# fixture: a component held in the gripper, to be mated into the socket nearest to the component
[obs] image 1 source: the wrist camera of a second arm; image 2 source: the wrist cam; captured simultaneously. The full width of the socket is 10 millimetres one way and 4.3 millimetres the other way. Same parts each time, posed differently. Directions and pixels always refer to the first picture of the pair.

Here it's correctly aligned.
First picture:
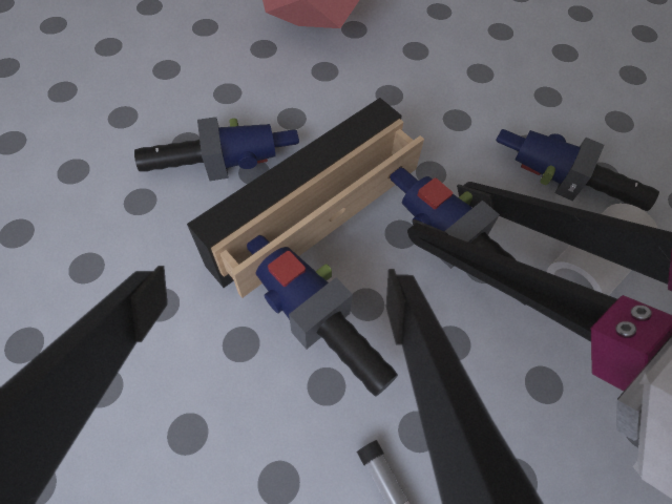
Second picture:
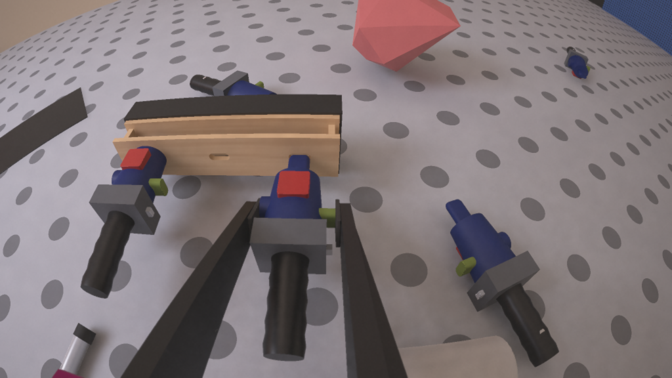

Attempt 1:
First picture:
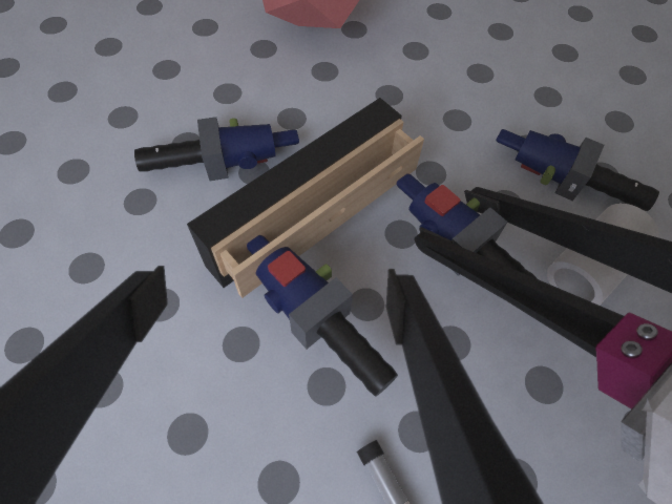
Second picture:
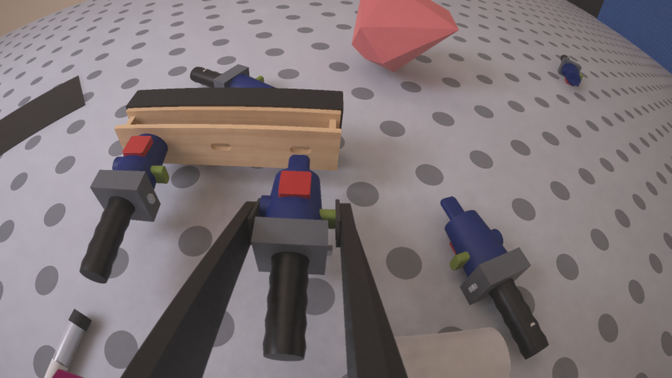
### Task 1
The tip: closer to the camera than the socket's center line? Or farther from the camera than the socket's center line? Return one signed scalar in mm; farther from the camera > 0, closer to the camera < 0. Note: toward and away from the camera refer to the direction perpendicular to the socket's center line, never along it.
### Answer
0
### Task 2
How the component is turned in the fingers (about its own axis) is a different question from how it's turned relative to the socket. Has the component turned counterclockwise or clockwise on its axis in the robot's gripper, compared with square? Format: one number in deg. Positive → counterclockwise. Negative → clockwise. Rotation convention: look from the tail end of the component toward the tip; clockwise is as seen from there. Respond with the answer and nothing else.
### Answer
-2.8
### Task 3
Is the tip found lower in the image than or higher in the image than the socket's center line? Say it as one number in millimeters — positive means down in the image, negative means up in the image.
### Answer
0
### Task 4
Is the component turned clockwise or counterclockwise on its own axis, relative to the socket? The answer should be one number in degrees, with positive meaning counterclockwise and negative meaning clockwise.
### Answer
0.0
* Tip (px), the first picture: (402, 178)
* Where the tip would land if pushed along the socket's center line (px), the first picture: (395, 172)
